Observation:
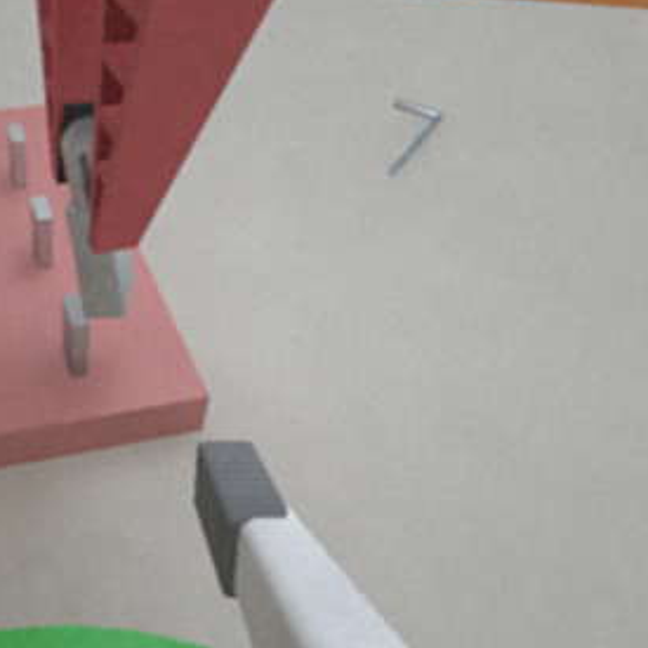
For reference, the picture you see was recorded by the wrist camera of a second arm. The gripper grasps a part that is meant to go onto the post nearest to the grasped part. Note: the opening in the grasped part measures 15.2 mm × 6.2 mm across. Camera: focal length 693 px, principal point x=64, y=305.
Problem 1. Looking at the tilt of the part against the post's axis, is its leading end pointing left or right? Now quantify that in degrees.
Right, 10.5 degrees

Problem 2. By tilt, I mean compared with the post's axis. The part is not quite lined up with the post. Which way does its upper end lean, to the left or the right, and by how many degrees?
To the left, 10.5°

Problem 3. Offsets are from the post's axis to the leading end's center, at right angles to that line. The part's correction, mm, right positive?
-11.3 mm

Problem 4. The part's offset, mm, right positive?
11.3 mm

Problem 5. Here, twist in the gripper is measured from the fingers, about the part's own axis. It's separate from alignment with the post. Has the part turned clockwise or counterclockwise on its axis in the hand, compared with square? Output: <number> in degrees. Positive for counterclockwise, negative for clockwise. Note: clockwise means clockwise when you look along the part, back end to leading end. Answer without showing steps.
-29.5

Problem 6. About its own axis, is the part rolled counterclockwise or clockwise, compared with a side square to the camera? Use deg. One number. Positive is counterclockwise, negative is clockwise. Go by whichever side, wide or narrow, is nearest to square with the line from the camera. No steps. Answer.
-15.1

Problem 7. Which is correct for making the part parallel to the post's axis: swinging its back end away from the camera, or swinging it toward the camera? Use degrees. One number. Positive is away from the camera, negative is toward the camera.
-5.2

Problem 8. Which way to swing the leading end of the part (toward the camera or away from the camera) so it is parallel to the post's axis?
Away

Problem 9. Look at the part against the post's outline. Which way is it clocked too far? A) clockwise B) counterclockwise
A

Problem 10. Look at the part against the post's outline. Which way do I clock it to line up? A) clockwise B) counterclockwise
B

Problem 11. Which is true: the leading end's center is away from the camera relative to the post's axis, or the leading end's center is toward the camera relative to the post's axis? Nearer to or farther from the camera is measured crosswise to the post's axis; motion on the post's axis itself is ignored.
Away

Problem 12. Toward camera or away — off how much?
4.5 mm away from the camera.
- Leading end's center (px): x=111, y=296
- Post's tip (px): x=75, y=309
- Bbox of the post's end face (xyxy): [61, 292, 90, 326]
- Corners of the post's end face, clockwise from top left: x=61, y=295, x=79, y=292, x=90, y=323, x=72, y=326
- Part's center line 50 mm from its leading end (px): x=87, y=158
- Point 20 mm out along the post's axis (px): x=76, y=262
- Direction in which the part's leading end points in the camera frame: [0.17, 0.78, 0.61]
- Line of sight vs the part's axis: 52.6 degrees
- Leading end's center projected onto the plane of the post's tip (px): x=110, y=301
